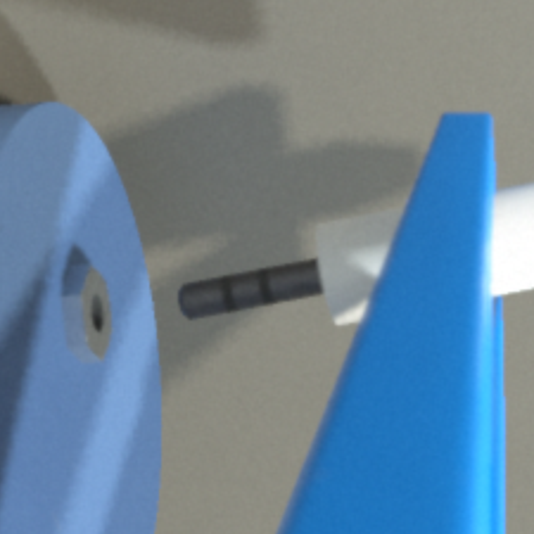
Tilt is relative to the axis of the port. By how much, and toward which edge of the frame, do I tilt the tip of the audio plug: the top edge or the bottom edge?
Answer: 6° toward the top edge
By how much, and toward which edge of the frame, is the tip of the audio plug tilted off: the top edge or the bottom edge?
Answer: 6° toward the bottom edge
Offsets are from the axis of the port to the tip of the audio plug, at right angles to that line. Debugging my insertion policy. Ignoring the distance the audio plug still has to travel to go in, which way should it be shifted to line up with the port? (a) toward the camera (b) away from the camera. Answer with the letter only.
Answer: b
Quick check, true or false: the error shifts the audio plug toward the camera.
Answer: True
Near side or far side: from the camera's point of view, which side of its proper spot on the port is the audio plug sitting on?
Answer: Near side
